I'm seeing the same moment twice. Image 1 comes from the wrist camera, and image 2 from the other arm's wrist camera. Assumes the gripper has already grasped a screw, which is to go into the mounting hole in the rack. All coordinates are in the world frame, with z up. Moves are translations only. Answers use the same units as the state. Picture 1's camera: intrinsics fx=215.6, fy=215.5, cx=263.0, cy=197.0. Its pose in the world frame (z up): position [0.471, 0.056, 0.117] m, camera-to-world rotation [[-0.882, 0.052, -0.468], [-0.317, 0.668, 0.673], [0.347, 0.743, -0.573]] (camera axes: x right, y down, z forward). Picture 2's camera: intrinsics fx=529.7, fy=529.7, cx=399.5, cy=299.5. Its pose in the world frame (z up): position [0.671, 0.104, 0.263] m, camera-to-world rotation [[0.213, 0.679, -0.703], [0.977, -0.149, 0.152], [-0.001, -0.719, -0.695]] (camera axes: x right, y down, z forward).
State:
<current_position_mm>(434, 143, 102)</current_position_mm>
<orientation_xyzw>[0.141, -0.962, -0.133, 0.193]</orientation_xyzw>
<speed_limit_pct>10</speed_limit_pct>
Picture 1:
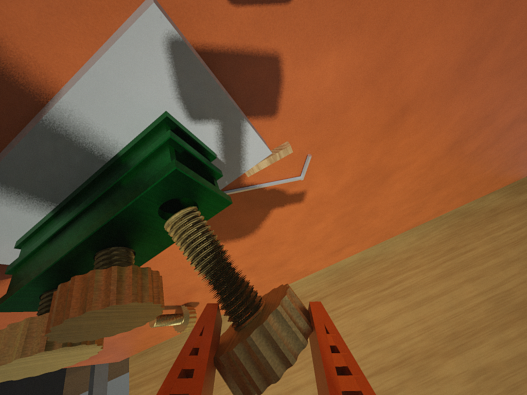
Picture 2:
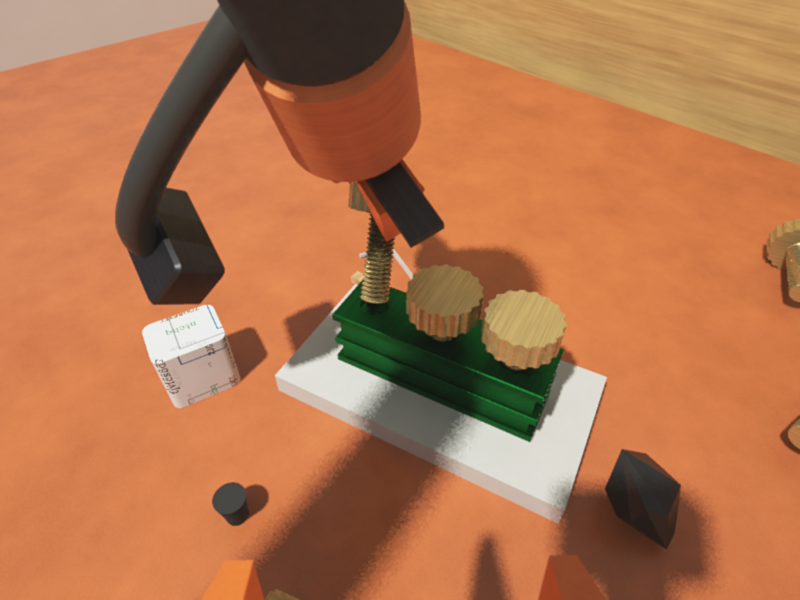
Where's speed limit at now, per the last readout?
10%
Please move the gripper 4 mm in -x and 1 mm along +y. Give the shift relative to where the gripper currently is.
(-4, 1, 0)
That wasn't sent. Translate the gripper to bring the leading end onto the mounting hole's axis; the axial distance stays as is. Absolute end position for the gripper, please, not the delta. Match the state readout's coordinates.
(434, 143, 102)
